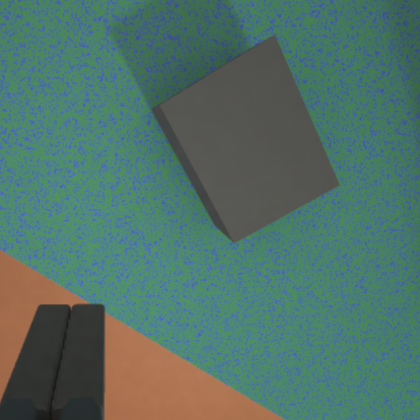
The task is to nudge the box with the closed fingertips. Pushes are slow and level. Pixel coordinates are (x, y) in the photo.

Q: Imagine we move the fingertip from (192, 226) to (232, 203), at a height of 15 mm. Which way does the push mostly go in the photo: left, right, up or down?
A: right

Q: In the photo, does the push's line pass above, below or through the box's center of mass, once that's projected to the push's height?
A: Below it

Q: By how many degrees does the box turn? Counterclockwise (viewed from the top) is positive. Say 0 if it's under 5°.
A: 19
